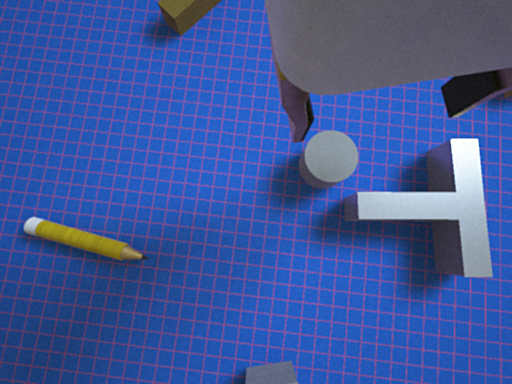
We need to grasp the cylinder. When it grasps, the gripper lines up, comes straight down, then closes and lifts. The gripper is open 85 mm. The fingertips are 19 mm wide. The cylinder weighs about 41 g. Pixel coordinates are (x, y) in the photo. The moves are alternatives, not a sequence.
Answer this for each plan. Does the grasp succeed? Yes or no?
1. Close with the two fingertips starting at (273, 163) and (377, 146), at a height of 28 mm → Yes
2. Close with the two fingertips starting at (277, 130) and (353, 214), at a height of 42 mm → No
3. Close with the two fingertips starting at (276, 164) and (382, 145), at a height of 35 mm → No
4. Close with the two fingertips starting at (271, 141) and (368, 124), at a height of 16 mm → No
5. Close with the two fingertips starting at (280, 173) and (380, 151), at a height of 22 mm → Yes
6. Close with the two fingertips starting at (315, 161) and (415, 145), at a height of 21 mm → No
